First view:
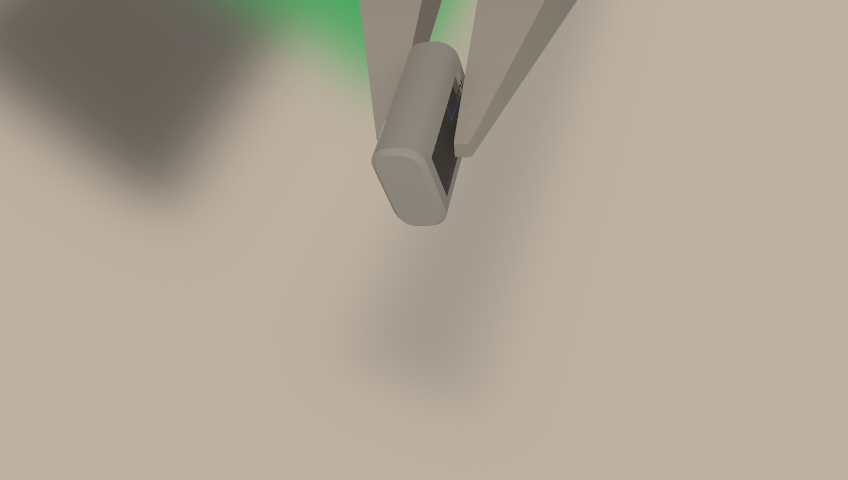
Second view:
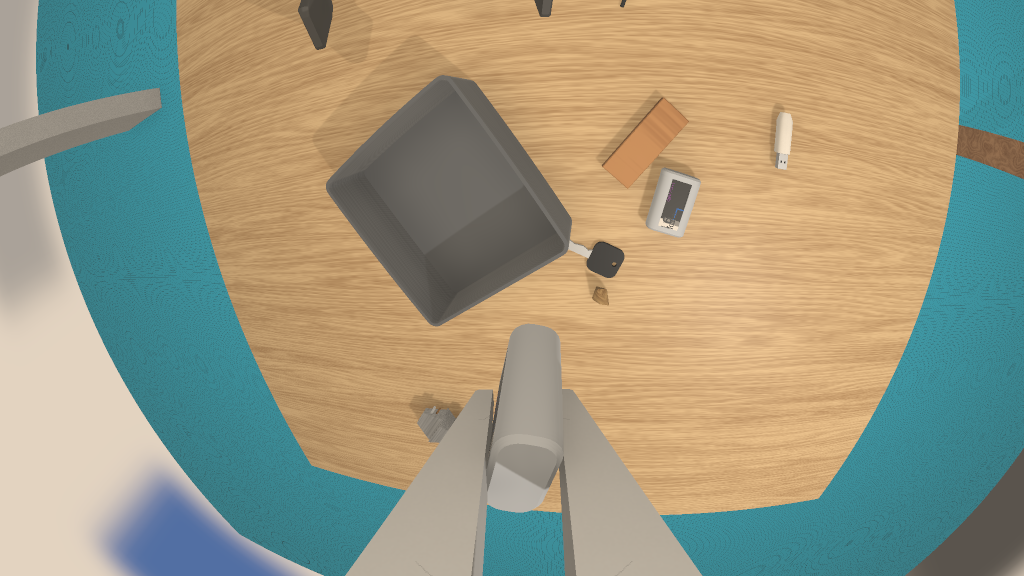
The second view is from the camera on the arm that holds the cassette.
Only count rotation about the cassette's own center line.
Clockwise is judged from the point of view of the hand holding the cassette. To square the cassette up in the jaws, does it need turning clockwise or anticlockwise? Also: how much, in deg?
anticlockwise, 12°
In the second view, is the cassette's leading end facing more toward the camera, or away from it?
away
